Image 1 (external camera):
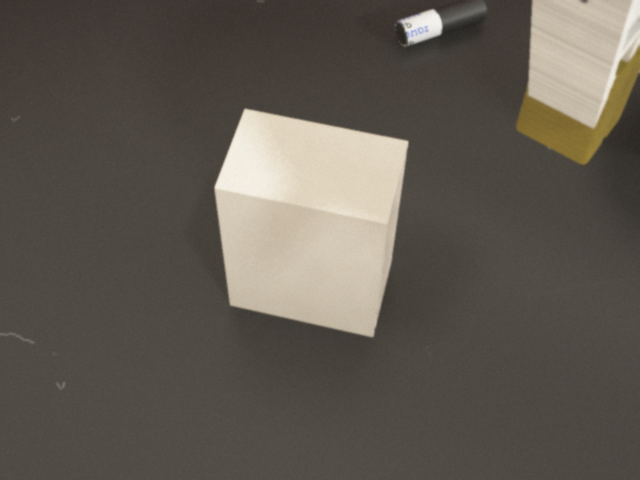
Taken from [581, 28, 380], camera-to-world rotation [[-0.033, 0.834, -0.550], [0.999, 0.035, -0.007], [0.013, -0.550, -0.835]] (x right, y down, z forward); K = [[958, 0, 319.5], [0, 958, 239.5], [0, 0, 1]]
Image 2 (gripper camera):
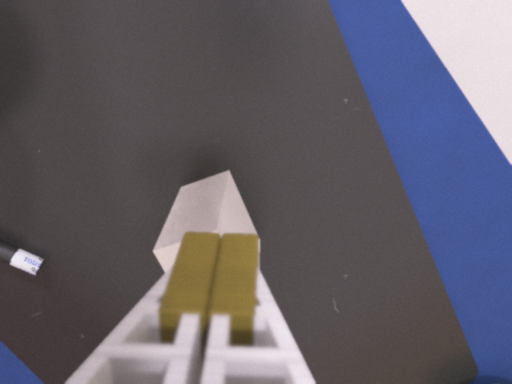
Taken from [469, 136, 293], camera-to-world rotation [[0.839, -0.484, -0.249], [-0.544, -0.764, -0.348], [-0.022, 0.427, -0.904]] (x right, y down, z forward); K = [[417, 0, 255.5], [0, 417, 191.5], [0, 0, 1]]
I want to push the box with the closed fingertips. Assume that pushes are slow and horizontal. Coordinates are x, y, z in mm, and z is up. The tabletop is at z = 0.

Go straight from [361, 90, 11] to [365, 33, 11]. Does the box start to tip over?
No
